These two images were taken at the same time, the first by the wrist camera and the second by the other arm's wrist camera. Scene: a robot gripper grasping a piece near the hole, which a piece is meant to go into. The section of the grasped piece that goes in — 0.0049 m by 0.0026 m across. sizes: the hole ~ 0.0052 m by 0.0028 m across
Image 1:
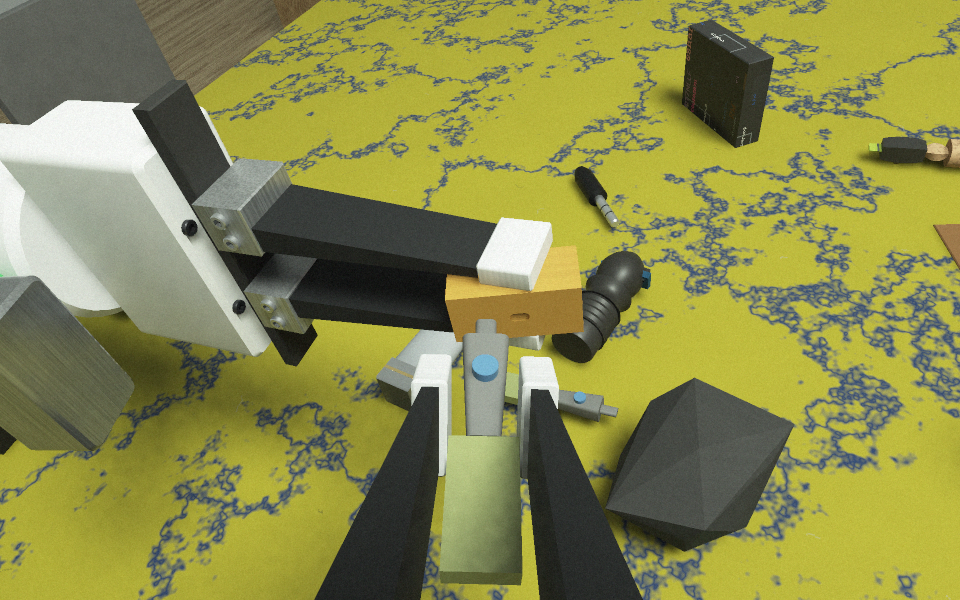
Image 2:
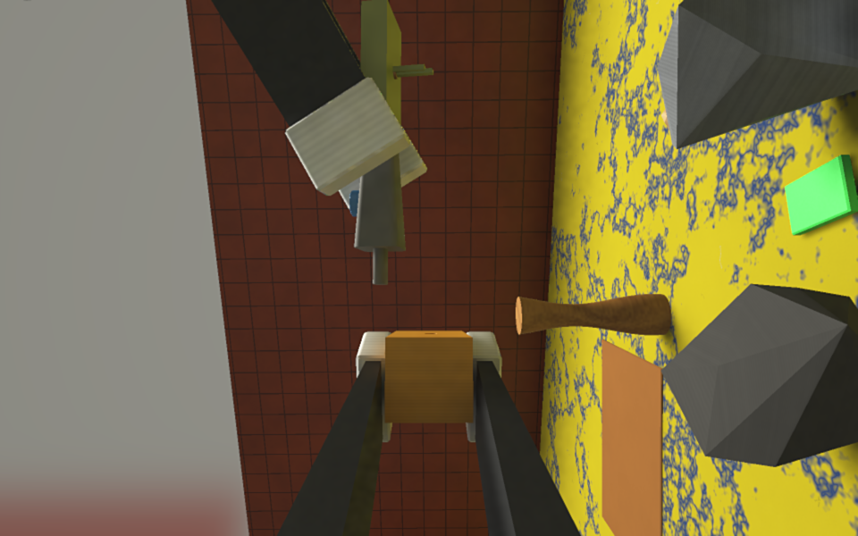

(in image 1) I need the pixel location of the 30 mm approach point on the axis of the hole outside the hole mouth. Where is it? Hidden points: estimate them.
[522, 415]
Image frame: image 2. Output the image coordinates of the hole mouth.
[430, 333]
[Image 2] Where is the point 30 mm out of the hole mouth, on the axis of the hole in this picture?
[430, 200]
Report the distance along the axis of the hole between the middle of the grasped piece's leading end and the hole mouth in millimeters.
11 mm
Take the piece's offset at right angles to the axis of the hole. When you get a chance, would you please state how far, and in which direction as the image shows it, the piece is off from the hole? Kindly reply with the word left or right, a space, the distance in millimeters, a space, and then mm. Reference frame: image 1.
left 8 mm
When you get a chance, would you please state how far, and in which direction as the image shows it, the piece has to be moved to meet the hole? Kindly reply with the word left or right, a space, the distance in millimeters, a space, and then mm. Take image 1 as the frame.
right 8 mm
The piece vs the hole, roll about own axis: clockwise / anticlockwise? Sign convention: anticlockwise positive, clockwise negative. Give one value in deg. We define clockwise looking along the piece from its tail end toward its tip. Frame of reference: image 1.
-9
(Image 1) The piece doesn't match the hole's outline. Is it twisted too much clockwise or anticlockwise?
clockwise
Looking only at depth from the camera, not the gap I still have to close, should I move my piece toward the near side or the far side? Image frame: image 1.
Toward the far side.
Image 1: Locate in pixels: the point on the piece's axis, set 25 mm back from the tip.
[484, 411]
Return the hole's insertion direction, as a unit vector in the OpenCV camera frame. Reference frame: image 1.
[0.02, -0.72, 0.70]
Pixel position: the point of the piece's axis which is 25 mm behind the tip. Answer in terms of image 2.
[381, 168]
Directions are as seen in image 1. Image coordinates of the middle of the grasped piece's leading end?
[486, 322]
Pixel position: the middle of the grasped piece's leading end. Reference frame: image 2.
[380, 284]
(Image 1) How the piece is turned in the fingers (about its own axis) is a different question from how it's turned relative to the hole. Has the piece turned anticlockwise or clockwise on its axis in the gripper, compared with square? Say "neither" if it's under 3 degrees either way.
neither
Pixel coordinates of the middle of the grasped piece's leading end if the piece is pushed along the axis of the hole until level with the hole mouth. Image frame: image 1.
[486, 290]
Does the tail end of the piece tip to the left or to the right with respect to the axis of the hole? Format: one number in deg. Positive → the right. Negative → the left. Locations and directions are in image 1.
0
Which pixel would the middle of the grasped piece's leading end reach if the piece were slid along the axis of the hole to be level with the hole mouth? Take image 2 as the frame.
[380, 334]
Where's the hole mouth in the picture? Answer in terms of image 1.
[519, 317]
